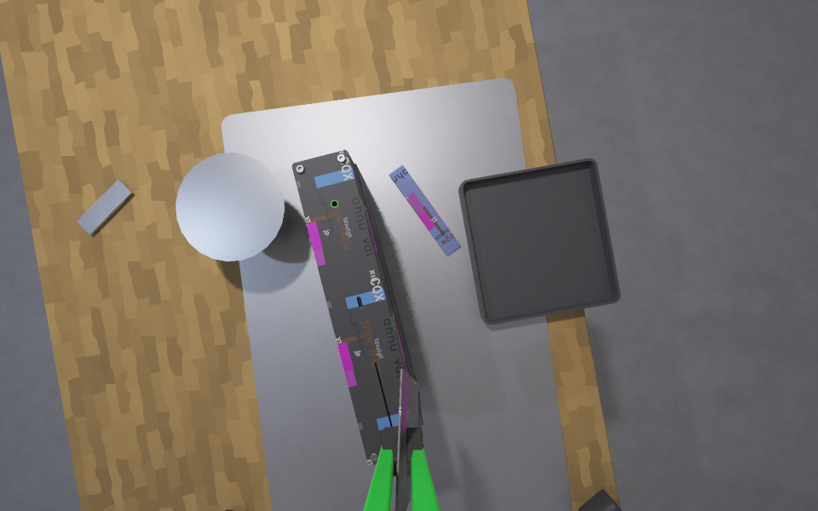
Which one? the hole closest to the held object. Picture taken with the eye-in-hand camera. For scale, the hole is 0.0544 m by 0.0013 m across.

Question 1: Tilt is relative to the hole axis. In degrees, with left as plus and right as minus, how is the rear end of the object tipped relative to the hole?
+7°

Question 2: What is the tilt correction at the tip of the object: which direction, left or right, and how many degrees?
Left, 7°

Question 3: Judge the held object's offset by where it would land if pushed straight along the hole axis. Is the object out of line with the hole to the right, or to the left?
right

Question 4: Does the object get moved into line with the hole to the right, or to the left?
left

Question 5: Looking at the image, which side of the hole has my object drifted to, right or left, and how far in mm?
Right, 21.2 mm

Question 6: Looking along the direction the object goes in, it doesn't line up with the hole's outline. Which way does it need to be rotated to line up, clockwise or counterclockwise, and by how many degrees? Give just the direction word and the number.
counterclockwise 15

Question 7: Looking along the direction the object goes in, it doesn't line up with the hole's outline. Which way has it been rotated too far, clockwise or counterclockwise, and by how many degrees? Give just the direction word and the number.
clockwise 15

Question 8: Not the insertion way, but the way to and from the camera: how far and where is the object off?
7.8 mm too far from the camera

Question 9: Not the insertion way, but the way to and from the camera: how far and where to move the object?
7.8 mm closer to the camera

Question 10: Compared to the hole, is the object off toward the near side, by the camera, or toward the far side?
Toward the far side, 7.8 mm.

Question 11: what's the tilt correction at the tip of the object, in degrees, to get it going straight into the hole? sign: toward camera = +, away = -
+25°

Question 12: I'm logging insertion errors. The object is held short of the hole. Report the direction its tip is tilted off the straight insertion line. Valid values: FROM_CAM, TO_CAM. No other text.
FROM_CAM

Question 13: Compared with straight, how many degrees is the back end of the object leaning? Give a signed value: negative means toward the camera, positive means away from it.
-25°
